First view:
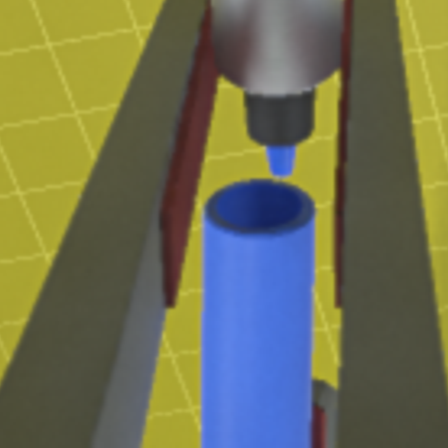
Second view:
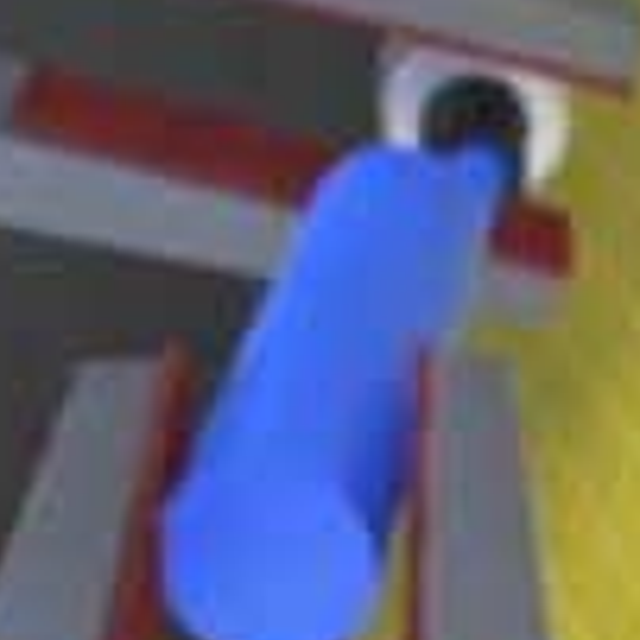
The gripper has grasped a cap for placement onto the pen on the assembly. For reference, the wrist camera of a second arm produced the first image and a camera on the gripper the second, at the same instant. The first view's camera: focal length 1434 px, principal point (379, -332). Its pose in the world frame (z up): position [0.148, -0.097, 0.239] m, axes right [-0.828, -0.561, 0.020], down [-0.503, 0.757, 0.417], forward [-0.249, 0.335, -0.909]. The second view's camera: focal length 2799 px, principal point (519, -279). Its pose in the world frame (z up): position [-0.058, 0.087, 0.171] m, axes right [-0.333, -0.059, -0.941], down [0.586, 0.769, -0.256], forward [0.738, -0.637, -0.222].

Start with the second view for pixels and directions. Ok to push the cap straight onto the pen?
No. Swing the cap's back end 9 deg right, pivoting on its leading end. Move the cap 5 mm right and 1 mm towards the camera. Then guide it straight on.
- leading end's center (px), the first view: (259, 205)
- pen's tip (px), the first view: (281, 170)
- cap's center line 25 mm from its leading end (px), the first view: (255, 430)
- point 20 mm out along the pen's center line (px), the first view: (285, 328)
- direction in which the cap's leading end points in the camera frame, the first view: [0.03, -0.99, -0.15]
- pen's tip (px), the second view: (475, 210)
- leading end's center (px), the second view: (401, 226)
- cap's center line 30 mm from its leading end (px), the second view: (302, 469)
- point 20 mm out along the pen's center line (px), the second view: (476, 366)
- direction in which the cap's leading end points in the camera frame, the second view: [0.13, -0.26, 0.96]
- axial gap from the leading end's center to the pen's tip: 1 mm
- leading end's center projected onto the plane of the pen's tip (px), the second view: (401, 219)
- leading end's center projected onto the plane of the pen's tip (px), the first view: (259, 197)
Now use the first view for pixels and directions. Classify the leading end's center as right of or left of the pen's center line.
left
